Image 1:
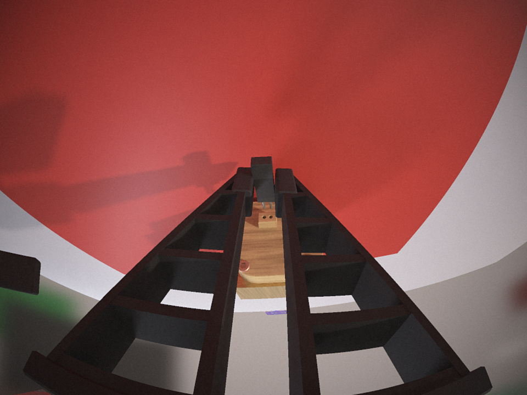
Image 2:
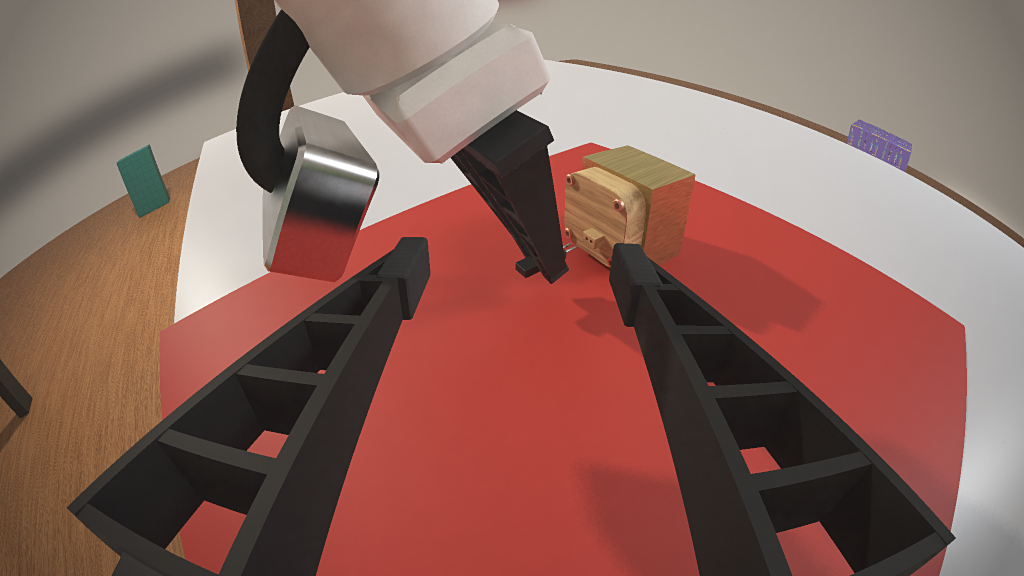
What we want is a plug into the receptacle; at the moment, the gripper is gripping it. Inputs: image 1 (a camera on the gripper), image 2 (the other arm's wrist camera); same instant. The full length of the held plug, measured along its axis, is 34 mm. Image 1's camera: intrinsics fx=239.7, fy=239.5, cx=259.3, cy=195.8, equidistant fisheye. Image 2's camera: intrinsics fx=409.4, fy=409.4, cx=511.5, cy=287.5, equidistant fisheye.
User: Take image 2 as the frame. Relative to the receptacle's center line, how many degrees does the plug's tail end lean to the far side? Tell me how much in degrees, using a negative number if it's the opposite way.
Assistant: -2
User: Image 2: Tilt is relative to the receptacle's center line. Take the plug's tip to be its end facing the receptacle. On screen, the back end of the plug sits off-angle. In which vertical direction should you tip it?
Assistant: Up
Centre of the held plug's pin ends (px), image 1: [267, 207]
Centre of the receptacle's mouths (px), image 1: [267, 216]
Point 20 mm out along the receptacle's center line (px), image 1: [266, 195]
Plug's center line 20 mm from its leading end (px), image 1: [264, 183]
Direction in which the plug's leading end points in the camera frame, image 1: [0.10, 0.56, 0.82]
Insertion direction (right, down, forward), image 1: [0.05, 0.57, 0.82]
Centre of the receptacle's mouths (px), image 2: [588, 240]
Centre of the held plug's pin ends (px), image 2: [573, 245]
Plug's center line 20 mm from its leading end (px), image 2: [543, 259]
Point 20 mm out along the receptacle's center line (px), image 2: [559, 253]
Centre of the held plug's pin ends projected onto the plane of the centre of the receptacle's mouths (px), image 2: [588, 239]
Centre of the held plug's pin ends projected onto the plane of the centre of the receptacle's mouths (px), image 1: [268, 217]
